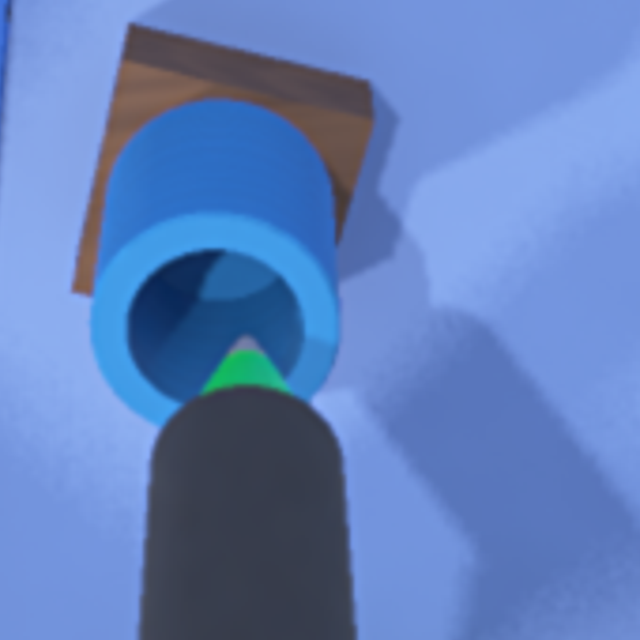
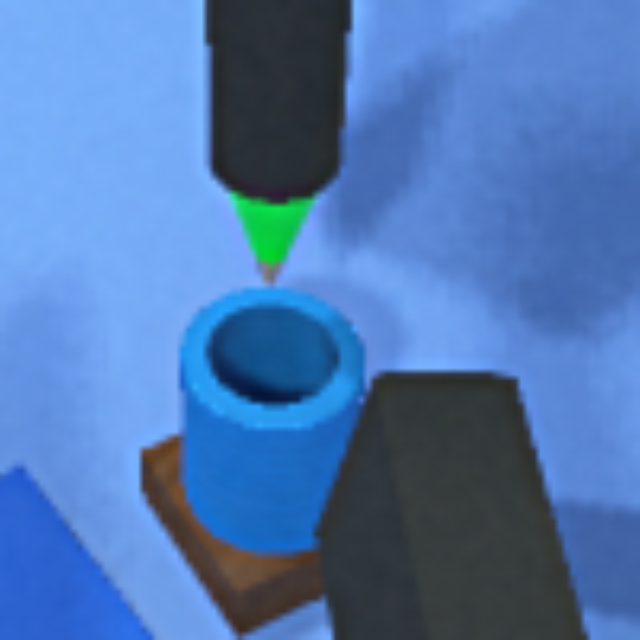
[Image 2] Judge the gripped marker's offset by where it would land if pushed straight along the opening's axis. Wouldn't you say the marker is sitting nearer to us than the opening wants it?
No

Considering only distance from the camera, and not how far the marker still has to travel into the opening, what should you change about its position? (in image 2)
Move it closer to the camera

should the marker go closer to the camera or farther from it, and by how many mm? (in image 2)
closer to the camera, 4.4 mm
